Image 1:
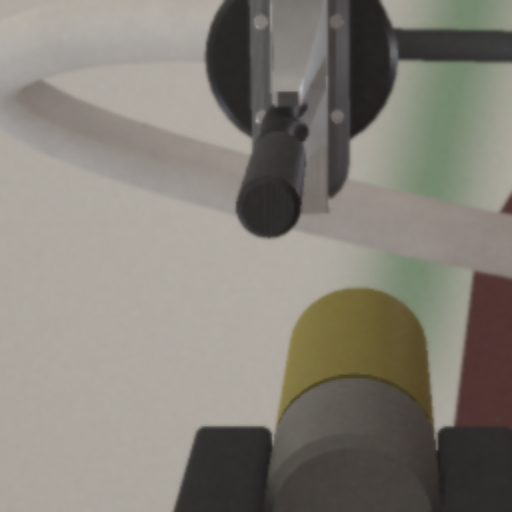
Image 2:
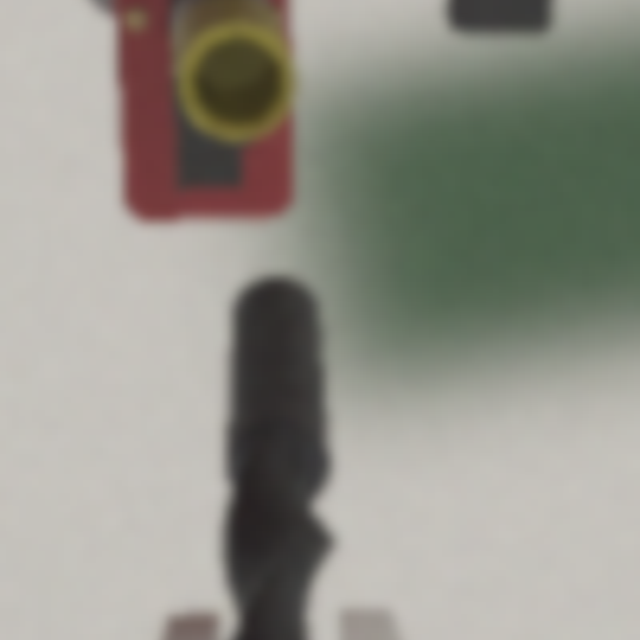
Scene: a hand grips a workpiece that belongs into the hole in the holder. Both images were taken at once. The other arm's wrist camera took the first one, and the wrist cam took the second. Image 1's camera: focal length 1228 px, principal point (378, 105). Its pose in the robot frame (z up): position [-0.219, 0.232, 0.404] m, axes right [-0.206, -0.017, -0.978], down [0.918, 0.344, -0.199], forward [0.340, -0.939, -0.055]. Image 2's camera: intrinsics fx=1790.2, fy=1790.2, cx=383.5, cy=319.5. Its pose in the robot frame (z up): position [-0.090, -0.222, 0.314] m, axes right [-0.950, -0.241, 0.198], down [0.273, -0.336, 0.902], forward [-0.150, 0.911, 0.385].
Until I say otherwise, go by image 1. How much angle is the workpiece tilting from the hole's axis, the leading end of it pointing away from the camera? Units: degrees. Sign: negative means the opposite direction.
-4
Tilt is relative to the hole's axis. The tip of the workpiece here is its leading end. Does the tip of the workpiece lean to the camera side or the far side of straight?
It leans to the camera side, by 4°.
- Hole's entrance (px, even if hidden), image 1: (358, 351)
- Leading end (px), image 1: (268, 208)
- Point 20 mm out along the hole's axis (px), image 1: (360, 298)
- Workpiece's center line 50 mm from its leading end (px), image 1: (279, 155)
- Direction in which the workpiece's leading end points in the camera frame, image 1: [0.04, 0.17, -0.98]
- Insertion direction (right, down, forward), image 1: [0.00, 0.24, -0.97]
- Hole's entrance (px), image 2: (238, 82)
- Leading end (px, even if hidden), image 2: (275, 313)
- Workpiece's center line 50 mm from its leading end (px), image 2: (278, 480)
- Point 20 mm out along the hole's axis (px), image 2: (245, 111)
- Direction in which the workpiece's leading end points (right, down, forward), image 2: [-0.06, -0.39, 0.92]
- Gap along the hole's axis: 62.1 mm
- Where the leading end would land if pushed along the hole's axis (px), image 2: (248, 186)
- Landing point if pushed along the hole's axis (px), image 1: (231, 344)
